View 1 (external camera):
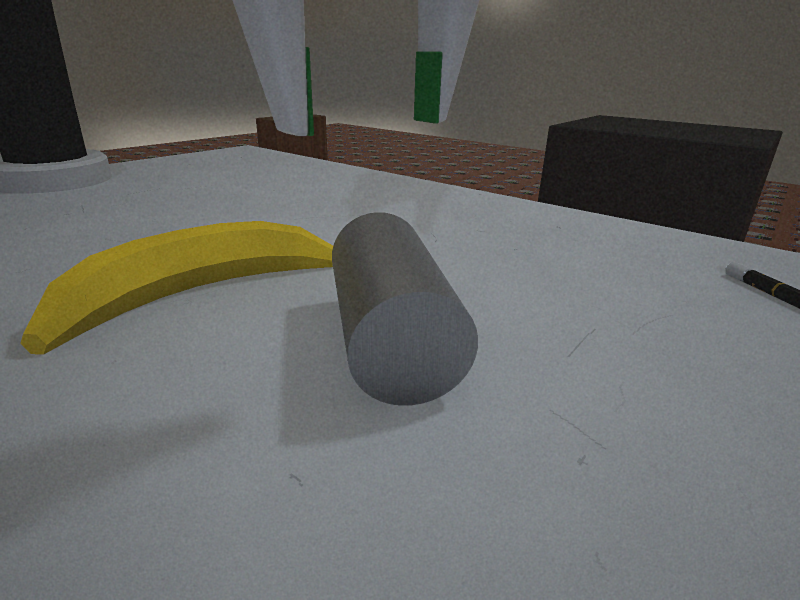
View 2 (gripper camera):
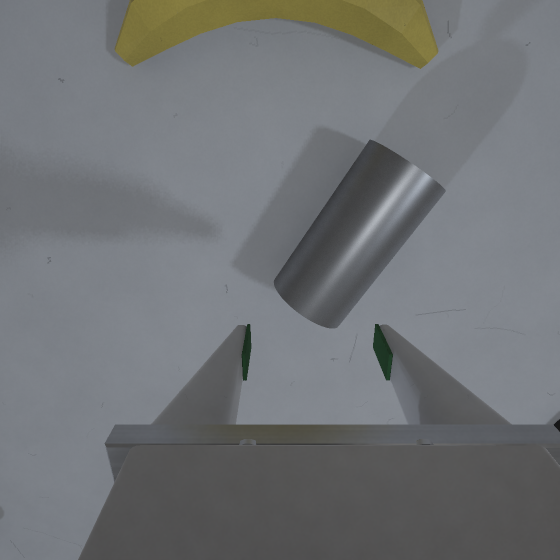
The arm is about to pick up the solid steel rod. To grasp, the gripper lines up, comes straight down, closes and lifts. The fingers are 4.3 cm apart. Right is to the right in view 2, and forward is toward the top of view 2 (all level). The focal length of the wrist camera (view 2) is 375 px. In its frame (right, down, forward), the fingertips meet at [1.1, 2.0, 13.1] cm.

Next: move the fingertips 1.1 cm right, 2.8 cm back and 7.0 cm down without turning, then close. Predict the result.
It slips out as the fingers close.

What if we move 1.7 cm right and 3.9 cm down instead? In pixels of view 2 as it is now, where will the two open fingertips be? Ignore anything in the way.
[296, 290] and [392, 289]

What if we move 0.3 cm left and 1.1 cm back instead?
[243, 360] and [362, 360]
